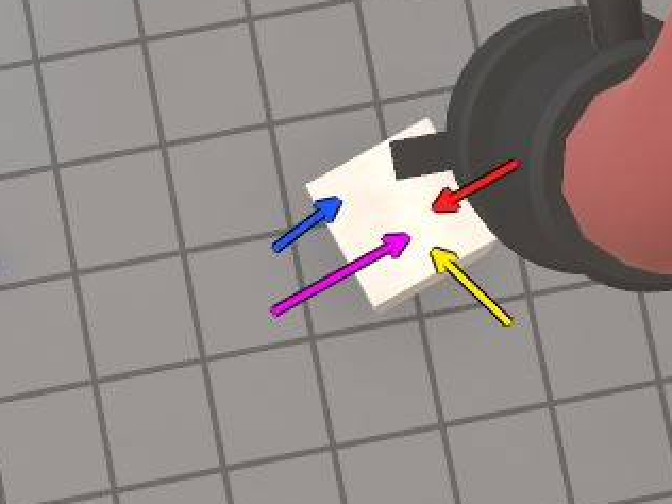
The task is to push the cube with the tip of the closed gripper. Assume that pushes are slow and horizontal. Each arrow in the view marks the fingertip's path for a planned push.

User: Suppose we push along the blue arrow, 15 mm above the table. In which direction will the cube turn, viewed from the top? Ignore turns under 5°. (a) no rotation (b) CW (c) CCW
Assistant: b
